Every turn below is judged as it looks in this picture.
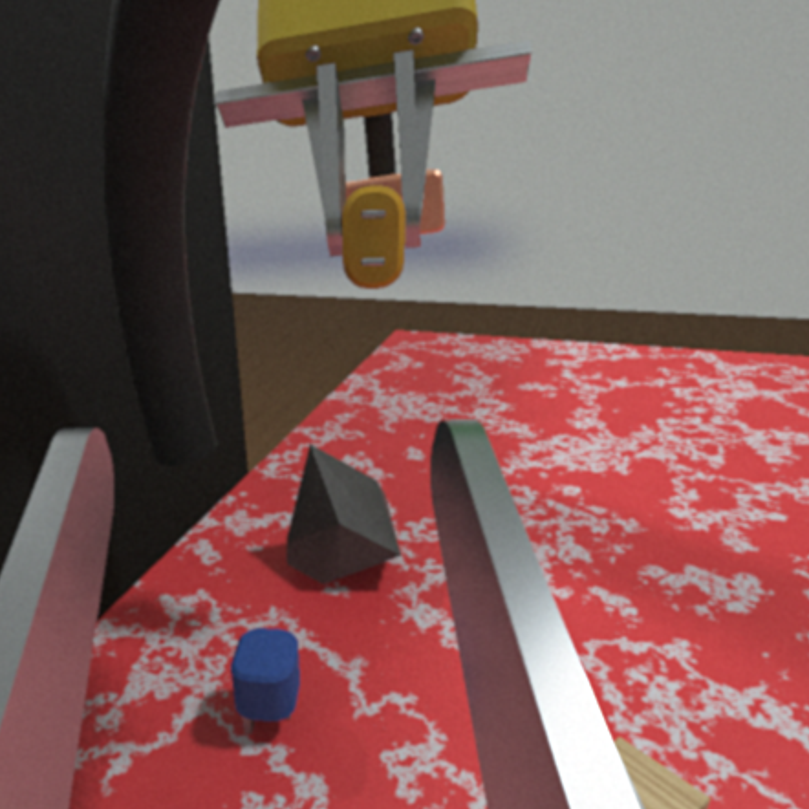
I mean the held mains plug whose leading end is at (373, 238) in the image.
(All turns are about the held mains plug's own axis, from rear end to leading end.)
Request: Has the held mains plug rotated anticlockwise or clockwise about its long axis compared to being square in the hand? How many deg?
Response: 4 deg clockwise
